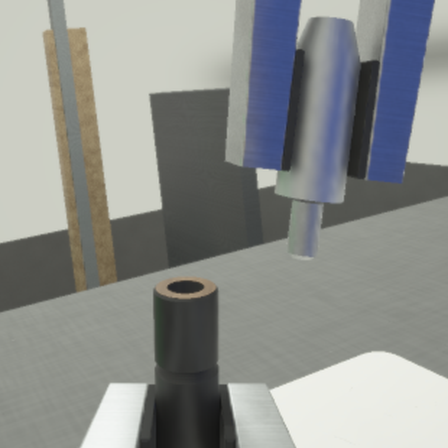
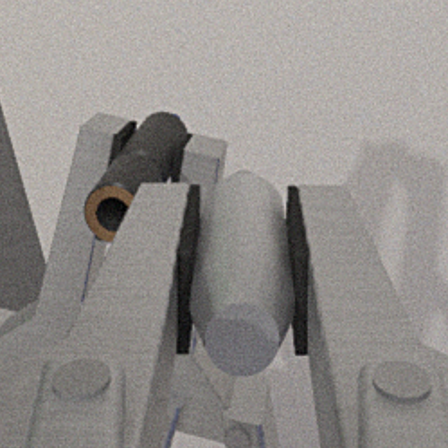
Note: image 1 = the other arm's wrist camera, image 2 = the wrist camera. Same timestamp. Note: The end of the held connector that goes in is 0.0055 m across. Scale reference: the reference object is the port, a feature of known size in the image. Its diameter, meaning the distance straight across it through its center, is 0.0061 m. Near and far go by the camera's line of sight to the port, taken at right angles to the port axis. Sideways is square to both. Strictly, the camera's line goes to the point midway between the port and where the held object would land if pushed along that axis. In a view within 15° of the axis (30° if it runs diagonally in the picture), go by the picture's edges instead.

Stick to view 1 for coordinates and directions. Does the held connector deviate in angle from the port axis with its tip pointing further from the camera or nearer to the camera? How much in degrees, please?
Nearer, 6°
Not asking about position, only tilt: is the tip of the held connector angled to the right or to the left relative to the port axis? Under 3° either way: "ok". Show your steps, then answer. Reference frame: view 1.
Tip at [301, 257]
30 mm back along its center line: [321, 91]
If it were straight, that would be at [302, 89]
The difference has a component of 21.0 px to the right
At about 5.79 px/mm, that's 21.0 / 5.79 = 3.6 mm
Its rear end leans asin(3.6 / 30) = 7° that way, so its tip points to the left
=> Left
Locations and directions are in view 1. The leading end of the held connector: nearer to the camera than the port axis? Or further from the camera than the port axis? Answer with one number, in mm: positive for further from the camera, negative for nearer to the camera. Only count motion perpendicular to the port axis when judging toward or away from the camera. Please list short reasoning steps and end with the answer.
View 1: tip at [301, 257], port at [185, 287]
View 2: tip at [243, 185], port at [113, 214]
Let g be the gap along the axis, d the offset away from view 1's camera, and s the offset to the right in view 1
s ≈ 19.6 mm
In view 1 it looks 4.8 mm out along the axis: 0.94 g + 0.35 d - 0.04 s = 4.8
In view 2 it looks -14.4 mm out along the axis: 0.53 g - 0.81 d - 0.25 s = -14.4
Solving: g = 1.3 mm, d = 12.6 mm
=> 12.6
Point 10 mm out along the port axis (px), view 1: [184, 227]
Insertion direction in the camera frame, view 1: [0.01, 0.99, 0.13]
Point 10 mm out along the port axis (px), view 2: [92, 246]
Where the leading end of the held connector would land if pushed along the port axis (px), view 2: [244, 182]
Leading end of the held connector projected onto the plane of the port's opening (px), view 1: [301, 263]
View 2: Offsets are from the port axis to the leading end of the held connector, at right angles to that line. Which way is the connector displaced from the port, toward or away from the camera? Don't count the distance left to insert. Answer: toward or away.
toward
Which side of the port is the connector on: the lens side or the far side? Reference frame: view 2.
the lens side
